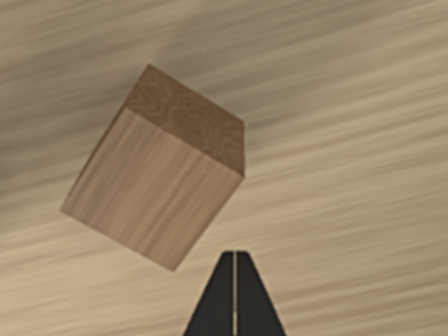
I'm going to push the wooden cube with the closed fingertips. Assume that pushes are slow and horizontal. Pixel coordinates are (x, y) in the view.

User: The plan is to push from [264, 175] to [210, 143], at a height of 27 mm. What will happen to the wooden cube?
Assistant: It slides, and turns counterclockwise by about 20° (seen from above).
